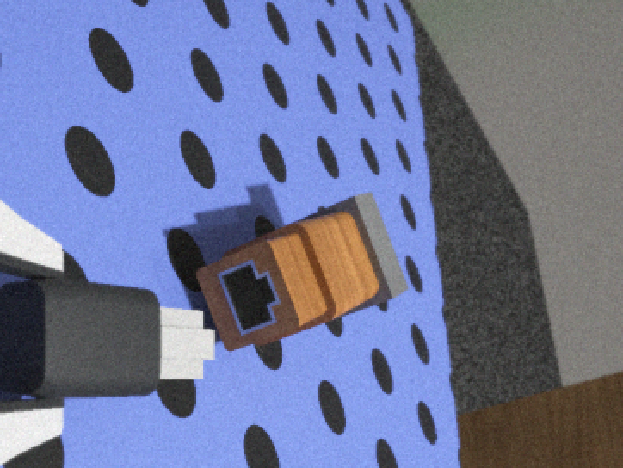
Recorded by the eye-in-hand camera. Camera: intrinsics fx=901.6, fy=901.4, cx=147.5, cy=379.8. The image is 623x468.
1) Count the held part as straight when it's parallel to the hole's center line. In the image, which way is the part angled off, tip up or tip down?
Tip down

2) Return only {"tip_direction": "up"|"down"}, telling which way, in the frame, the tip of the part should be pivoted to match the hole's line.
{"tip_direction": "up"}

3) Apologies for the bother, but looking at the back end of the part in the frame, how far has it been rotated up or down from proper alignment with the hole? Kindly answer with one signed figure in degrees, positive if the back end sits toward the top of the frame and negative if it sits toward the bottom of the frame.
+15°

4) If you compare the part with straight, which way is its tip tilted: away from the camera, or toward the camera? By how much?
Toward the camera, 3 degrees

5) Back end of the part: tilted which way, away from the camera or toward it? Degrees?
Away from the camera, 3°

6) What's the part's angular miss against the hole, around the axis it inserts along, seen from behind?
16 degrees clockwise

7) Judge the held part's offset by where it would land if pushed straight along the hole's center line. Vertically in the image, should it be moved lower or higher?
Higher

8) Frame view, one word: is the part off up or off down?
down

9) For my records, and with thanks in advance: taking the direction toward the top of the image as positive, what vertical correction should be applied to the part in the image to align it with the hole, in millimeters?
+3.9 mm
